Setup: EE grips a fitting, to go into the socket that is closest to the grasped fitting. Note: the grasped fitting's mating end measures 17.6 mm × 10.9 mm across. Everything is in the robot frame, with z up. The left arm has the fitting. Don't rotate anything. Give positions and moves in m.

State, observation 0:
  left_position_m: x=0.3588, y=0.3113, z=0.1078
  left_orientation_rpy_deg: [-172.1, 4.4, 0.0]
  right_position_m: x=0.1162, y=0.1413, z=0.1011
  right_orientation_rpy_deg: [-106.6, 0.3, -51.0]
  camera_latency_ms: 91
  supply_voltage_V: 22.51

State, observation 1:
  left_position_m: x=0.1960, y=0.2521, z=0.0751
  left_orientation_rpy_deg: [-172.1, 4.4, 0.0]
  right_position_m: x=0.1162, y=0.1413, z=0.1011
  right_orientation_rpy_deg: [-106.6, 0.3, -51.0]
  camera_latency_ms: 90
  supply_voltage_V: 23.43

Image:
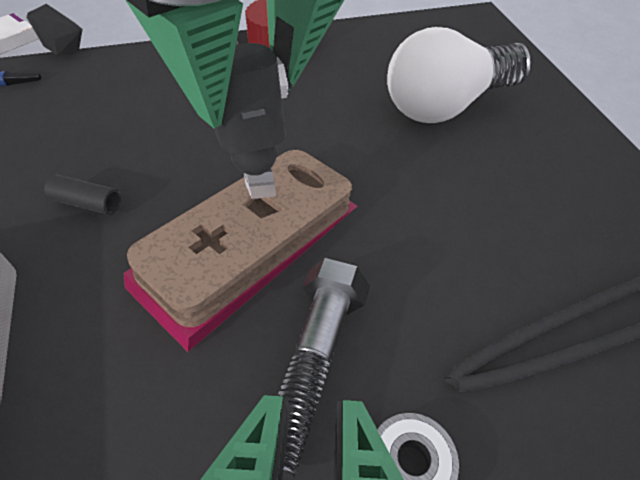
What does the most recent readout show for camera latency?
90 ms

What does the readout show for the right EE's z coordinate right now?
0.1011

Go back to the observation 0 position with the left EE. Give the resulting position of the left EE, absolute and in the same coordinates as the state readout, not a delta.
x=0.3588, y=0.3113, z=0.1078

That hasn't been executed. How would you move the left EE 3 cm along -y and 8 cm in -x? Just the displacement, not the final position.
x=-0.0800, y=-0.0300, z=0.0000
